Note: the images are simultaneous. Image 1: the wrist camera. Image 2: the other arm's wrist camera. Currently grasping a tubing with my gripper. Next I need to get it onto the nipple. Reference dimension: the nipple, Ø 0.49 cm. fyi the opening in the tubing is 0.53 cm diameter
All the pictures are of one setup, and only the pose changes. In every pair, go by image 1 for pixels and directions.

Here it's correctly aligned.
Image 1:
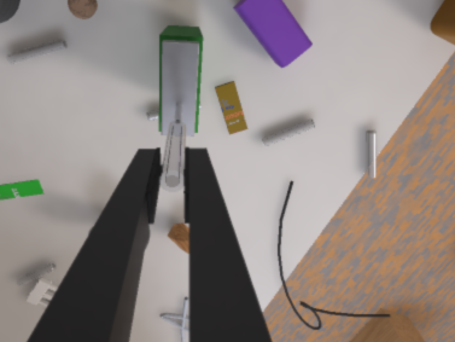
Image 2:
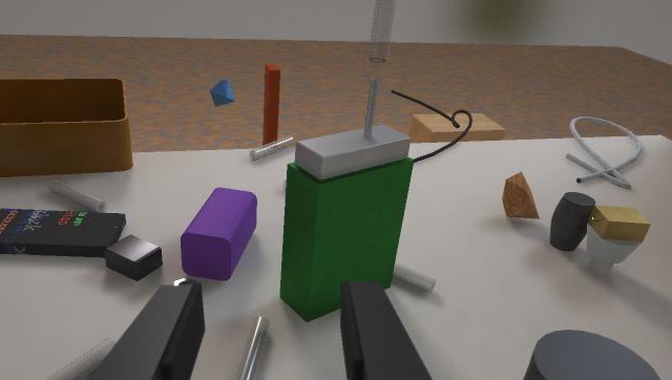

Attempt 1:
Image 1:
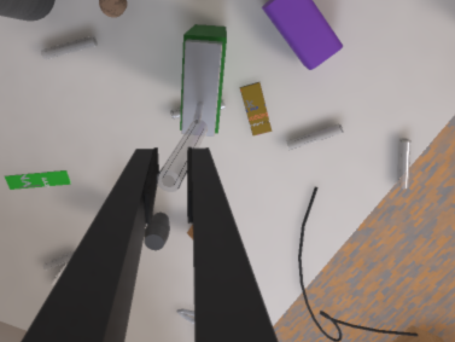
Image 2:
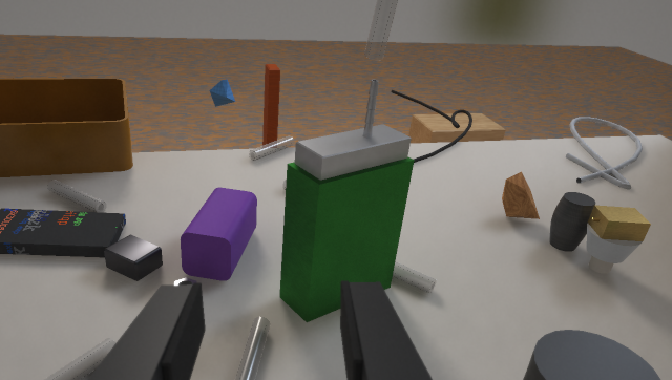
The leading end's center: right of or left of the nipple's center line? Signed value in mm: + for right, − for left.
2
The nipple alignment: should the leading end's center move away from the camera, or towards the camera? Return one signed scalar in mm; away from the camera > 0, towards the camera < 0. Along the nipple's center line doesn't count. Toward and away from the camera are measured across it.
1
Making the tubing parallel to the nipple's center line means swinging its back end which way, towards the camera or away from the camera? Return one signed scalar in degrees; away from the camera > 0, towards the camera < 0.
-2
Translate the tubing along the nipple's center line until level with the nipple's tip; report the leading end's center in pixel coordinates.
[200, 120]
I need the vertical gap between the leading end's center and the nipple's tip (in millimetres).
11 mm

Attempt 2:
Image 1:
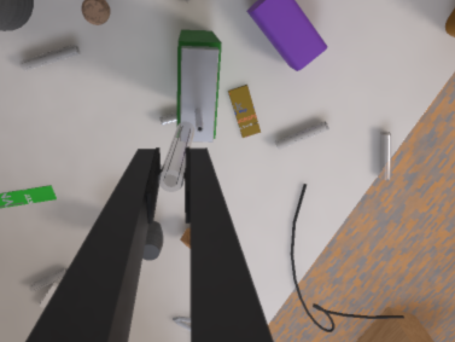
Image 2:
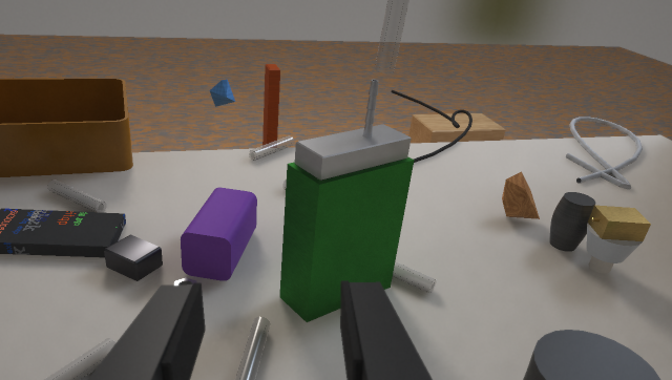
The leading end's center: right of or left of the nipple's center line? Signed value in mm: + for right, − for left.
-8
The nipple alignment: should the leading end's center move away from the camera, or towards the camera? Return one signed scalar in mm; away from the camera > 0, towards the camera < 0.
3
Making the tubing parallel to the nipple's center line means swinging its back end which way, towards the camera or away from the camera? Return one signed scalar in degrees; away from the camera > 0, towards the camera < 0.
1
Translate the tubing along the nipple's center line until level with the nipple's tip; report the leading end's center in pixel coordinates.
[185, 124]
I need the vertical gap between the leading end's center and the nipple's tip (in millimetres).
7 mm
